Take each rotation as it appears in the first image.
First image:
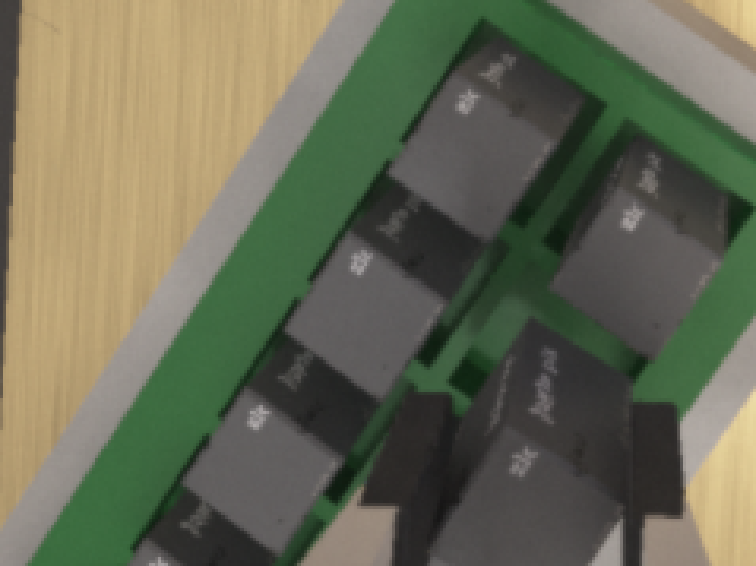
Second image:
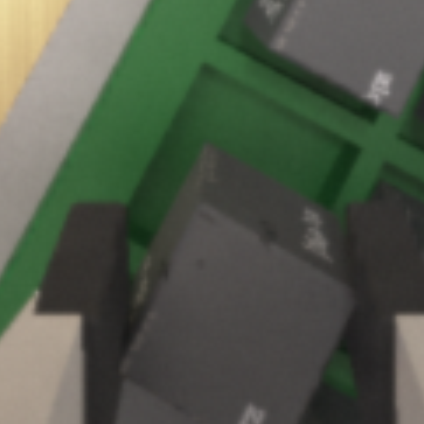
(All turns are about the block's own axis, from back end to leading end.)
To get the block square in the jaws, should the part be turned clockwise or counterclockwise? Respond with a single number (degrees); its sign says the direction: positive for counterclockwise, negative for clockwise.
29
